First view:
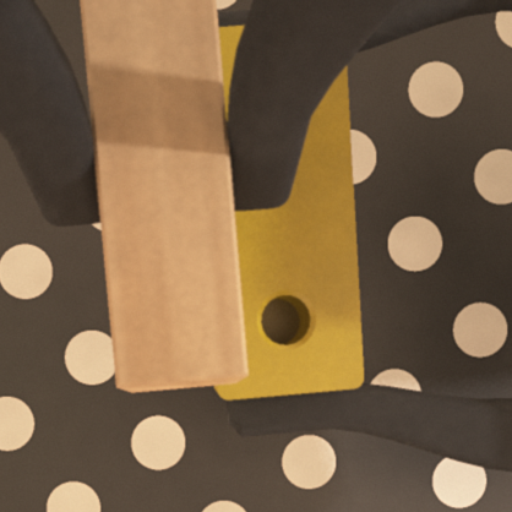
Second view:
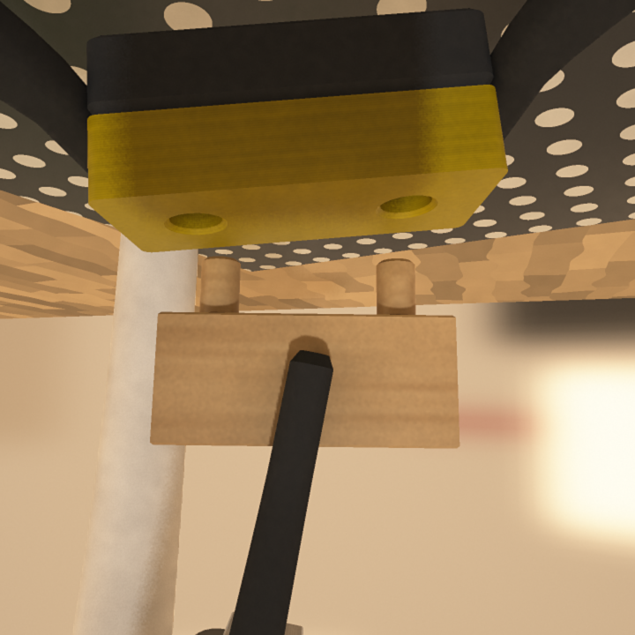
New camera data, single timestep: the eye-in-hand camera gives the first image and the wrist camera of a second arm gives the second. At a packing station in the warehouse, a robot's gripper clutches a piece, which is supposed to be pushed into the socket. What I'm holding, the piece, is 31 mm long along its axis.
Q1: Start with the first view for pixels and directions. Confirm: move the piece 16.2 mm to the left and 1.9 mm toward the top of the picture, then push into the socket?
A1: Not yet. That move goes the wrong way. Swing the piece's rear end 5° toward the bottom of the picture, pivoting on its leading end. Shift the piece 16.2 mm to the right and 1.9 mm toward the top of the picture. Then guide it straight in.
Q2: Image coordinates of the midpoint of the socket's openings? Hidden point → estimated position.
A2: (279, 215)
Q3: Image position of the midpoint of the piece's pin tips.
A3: (169, 225)
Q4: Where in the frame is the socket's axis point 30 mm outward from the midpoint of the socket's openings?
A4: (318, 164)
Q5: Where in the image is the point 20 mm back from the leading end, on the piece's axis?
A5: (164, 180)
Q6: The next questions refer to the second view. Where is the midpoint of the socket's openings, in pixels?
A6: (301, 216)
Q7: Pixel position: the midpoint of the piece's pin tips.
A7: (308, 261)
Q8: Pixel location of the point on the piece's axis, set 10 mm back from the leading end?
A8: (307, 317)
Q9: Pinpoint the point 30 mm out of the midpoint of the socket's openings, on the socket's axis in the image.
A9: (319, 426)
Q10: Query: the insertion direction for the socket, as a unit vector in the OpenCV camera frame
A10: [-0.08, -0.98, 0.16]
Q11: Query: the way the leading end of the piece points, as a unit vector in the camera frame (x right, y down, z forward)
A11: [0.01, -0.99, 0.16]
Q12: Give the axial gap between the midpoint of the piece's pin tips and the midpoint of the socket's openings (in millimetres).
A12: 2.3
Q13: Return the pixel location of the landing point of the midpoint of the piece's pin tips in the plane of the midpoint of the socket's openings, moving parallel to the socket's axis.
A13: (307, 248)
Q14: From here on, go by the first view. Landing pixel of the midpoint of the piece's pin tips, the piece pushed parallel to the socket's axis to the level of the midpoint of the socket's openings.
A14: (169, 228)
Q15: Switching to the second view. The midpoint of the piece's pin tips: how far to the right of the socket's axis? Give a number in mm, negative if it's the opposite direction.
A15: +0.5
